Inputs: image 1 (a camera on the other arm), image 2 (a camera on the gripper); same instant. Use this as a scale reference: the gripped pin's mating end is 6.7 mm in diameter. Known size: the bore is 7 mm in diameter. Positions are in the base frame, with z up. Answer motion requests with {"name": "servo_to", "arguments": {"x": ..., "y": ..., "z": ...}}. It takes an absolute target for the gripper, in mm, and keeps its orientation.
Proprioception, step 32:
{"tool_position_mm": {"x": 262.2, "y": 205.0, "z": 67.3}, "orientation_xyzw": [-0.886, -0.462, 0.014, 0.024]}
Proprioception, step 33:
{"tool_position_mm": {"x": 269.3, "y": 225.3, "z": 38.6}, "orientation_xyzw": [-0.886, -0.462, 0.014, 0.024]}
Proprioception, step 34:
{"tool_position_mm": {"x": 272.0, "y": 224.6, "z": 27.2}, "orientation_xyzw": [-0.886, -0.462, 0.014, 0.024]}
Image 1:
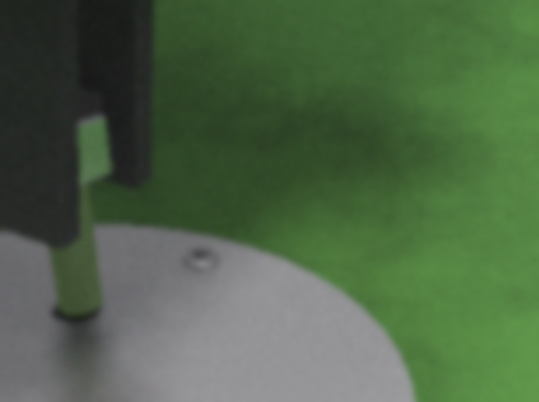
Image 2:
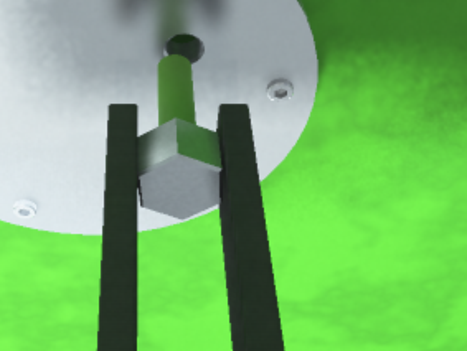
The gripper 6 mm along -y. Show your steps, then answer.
Now at {"x": 272.0, "y": 224.6, "z": 27.2}
Move by {"x": 0.0, "y": -6.0, "z": 0.0}
x: 272.0 + 0.0 = 272.0
y: 224.6 - 6.0 = 218.6
z: 27.2 + 0.0 = 27.2
Answer: {"name": "servo_to", "arguments": {"x": 272.0, "y": 218.6, "z": 27.2}}
